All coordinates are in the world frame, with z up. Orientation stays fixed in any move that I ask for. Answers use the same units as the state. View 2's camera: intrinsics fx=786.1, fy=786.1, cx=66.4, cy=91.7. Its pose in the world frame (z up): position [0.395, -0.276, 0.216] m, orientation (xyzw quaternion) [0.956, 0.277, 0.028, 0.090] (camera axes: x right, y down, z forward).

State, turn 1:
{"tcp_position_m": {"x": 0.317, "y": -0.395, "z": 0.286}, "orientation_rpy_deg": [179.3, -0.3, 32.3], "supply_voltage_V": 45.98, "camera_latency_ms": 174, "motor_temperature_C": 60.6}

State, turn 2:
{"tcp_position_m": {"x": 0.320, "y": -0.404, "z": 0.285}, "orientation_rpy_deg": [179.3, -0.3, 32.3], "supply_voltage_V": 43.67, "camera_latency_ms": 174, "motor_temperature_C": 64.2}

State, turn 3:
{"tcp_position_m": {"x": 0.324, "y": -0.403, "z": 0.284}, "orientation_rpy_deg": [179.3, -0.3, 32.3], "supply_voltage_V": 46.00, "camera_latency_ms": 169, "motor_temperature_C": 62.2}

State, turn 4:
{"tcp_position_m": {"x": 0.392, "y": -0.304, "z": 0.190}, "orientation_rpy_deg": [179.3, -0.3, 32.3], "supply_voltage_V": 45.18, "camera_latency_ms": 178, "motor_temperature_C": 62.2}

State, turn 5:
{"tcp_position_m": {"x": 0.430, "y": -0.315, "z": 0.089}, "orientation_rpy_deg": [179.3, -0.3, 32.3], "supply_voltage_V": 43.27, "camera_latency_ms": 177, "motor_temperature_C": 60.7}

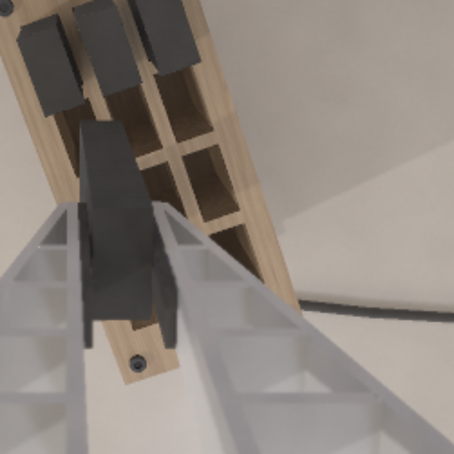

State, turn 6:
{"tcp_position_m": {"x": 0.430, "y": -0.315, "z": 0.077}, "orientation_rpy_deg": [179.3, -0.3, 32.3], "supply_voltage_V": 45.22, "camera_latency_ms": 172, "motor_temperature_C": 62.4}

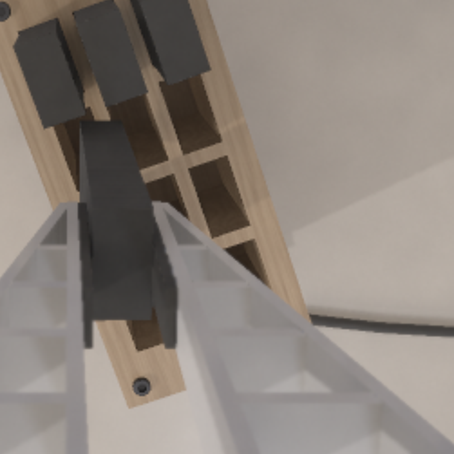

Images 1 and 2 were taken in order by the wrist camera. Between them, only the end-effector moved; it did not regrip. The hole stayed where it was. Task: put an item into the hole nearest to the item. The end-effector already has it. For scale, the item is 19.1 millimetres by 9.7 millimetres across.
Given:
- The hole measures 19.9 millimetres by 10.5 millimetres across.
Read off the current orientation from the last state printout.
[179.3, -0.3, 32.3]
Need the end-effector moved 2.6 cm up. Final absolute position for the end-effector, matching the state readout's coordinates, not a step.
{"x": 0.430, "y": -0.315, "z": 0.103}
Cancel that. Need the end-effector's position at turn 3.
{"x": 0.324, "y": -0.403, "z": 0.284}
